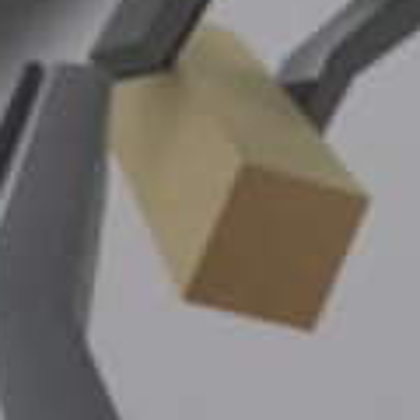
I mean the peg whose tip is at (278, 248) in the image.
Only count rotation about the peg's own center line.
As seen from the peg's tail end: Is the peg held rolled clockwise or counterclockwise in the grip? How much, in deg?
29° clockwise

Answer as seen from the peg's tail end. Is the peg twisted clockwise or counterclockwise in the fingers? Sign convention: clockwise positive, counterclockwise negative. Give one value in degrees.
29

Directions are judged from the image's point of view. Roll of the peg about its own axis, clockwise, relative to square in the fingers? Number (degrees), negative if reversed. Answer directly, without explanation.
-29

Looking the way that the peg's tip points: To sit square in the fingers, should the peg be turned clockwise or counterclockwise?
Counterclockwise
